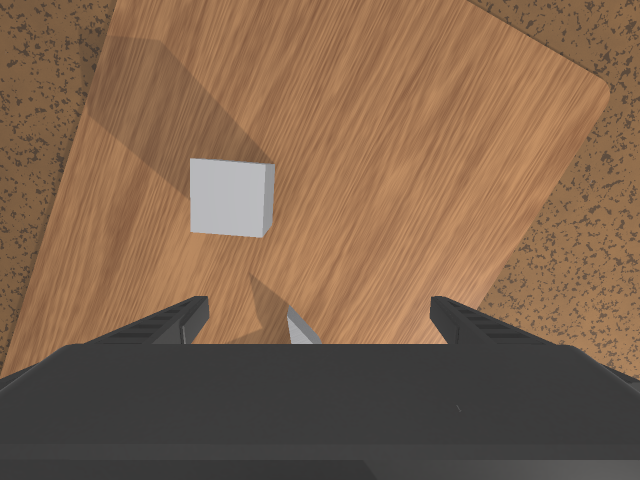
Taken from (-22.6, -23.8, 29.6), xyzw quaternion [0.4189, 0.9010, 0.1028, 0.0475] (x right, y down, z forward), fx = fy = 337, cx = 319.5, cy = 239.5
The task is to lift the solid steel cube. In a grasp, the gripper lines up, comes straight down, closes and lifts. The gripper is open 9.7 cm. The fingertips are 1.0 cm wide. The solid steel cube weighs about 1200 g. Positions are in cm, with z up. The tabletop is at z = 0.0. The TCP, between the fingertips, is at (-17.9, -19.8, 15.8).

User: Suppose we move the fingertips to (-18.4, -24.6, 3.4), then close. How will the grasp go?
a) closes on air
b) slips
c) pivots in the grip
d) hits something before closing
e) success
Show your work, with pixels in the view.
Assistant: Open fingertips: (214, 197) and (339, 197)
Their height above the table: 3.4 cm
Way in: a finger hits the solid steel cube at (205, 192).
Answer: d

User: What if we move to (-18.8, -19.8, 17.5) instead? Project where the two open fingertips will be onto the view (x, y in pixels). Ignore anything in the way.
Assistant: (209, 307) and (461, 307)

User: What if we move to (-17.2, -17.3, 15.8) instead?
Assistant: (246, 349) and (460, 349)

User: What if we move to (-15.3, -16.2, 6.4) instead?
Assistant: (268, 307) and (399, 307)

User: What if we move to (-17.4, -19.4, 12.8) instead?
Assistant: (228, 294) and (411, 294)

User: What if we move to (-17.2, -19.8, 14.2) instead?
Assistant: (211, 302) and (410, 302)

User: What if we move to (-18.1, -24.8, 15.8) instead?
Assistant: (115, 229) and (348, 229)

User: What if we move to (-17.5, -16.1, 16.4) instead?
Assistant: (269, 369) and (488, 369)
